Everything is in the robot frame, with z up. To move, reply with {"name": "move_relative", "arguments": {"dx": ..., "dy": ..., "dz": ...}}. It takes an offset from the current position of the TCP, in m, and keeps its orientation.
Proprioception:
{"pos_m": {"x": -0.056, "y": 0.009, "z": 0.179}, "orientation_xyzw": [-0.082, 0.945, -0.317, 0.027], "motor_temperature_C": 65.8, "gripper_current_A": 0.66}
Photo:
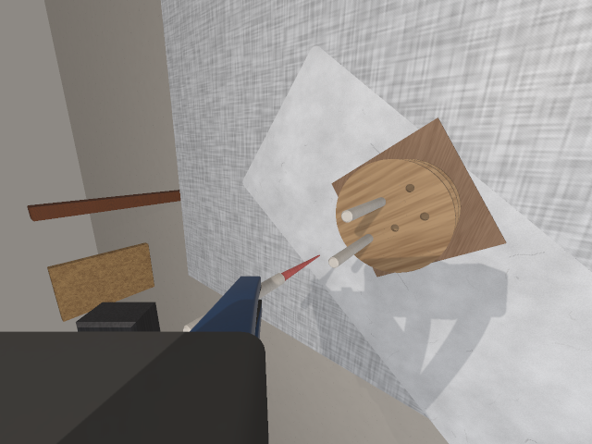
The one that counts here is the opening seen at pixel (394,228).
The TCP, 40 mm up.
{"name": "move_relative", "arguments": {"dx": 0.000, "dy": 0.000, "dz": 0.040}}
